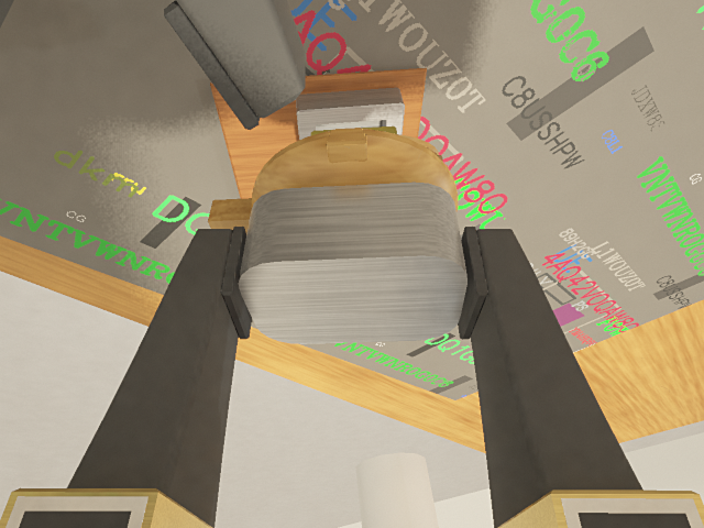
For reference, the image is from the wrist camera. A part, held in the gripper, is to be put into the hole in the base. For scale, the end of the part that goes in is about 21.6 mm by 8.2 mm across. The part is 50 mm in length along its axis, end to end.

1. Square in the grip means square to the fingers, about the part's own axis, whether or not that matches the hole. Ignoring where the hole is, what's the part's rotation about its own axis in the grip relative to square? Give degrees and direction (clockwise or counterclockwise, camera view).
4° counterclockwise
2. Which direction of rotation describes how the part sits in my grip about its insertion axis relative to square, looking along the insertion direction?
Counterclockwise
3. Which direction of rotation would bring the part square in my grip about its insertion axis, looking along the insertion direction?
Clockwise
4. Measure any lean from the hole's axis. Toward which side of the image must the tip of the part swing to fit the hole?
Left
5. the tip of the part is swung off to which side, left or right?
right
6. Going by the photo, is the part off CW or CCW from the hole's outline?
It's off 4° CCW.
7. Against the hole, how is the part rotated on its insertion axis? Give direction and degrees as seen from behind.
Anticlockwise 4°
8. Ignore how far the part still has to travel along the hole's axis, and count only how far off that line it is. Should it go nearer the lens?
No
